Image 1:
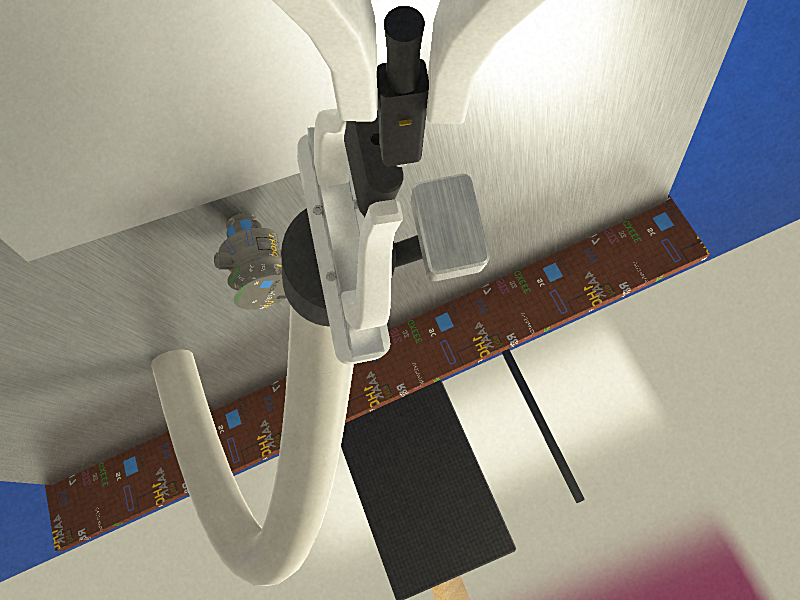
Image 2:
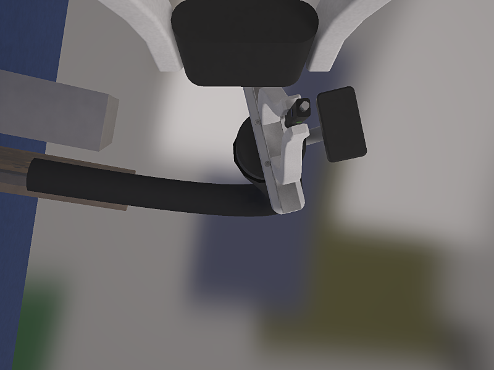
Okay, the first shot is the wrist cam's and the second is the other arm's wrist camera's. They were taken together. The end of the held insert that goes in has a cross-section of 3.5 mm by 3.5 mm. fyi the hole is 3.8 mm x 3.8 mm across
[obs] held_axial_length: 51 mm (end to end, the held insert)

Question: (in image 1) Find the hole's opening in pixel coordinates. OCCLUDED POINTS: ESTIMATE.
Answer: [376, 139]

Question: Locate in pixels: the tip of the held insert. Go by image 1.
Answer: [400, 159]

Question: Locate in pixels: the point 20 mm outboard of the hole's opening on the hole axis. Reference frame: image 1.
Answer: [386, 107]

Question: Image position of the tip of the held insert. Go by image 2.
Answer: [305, 105]

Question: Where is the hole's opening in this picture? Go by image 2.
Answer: [244, 69]

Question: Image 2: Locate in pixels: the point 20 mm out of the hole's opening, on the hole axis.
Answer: [243, 94]

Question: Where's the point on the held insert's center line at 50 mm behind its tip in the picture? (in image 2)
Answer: [289, 123]

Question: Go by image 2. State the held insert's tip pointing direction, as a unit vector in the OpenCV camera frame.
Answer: [0.02, 0.00, -1.00]

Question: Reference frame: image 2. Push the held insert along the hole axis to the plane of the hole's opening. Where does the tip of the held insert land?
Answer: [332, 49]

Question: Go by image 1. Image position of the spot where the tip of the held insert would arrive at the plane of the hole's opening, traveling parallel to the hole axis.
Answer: [372, 226]

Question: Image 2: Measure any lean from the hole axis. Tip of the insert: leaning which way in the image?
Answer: Right

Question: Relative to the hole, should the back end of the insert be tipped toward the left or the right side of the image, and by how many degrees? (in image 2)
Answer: Toward the right side, 3 degrees

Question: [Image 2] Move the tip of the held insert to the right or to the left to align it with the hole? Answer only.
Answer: Left

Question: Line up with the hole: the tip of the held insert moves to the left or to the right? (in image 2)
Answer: Left

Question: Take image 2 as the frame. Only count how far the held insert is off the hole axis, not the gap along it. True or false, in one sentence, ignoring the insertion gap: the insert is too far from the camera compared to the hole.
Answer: True, it is too far from the camera.

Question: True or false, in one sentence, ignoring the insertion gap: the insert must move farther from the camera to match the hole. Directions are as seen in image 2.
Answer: False, it must not move farther from the camera.

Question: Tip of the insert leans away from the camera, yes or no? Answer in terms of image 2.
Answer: No
